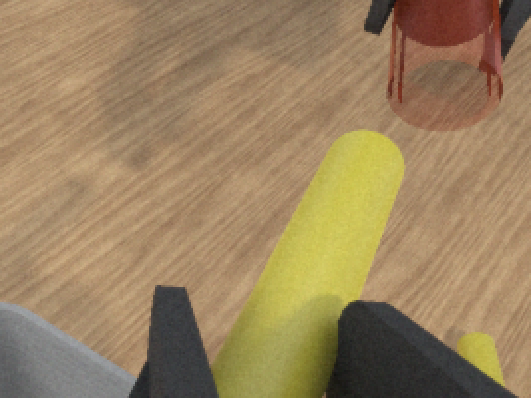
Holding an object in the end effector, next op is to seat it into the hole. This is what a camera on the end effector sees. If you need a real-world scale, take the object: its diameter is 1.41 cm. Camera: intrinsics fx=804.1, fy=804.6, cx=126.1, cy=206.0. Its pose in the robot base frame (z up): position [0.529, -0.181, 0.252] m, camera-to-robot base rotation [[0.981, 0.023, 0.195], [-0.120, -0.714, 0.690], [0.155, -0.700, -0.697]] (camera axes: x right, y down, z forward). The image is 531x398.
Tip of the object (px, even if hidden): (366, 160)
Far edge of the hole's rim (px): (440, 124)
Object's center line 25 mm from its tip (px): (336, 228)
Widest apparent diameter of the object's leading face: 57 px
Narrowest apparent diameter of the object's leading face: 49 px
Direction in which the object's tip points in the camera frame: [0.43, -0.48, 0.77]
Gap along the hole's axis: 23 mm
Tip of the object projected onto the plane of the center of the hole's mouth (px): (374, 79)
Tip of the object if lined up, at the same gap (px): (441, 176)
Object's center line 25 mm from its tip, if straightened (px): (356, 269)
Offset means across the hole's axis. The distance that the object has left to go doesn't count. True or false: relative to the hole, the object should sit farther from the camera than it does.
True
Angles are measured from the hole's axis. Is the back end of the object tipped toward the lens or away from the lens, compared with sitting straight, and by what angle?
Toward the lens, 20°
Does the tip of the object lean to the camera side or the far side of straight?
It leans to the far side, by 20°.
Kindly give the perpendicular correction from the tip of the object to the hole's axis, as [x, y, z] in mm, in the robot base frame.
[12.9, -4.9, 1.2]
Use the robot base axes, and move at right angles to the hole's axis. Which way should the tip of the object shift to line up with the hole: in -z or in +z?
+z
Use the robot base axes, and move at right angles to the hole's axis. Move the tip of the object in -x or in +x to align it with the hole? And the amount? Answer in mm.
13 mm +x
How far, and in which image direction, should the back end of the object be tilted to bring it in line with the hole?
7° to the right
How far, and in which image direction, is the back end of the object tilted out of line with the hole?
7° to the left
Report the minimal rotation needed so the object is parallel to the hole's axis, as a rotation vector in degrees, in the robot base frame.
[15, -8, 14]
